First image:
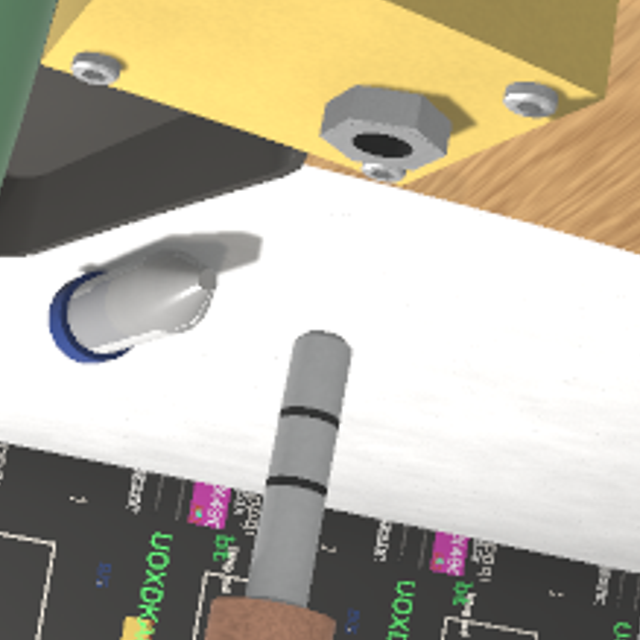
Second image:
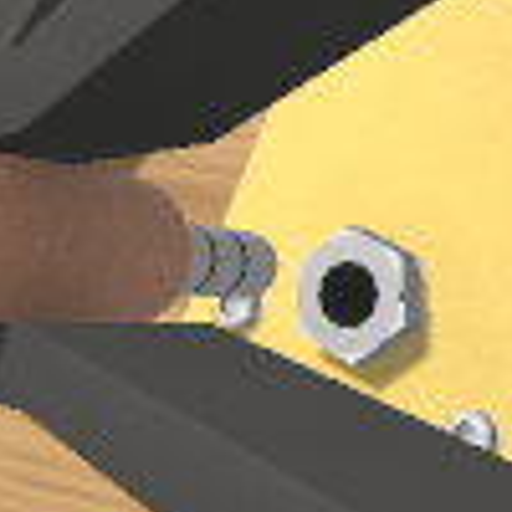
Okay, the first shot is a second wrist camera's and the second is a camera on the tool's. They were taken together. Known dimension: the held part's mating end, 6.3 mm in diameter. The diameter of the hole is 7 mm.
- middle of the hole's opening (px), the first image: (382, 145)
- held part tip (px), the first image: (324, 338)
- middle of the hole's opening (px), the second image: (348, 294)
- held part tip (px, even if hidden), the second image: (250, 265)
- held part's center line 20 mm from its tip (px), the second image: (167, 257)
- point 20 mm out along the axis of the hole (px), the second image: (254, 289)
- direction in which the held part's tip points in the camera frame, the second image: [0.55, 0.00, 0.83]
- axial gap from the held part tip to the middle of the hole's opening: 24 mm
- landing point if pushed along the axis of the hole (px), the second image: (361, 274)
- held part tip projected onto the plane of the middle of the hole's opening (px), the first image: (364, 137)
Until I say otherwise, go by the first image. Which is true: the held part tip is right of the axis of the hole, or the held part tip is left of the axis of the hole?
left
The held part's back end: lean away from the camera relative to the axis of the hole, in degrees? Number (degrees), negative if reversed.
-8
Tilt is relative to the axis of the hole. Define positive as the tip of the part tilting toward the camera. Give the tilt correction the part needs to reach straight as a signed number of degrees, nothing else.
8
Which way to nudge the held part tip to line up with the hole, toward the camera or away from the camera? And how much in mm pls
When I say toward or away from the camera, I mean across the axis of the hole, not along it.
away, 1 mm
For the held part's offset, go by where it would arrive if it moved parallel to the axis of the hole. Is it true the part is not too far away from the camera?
Yes
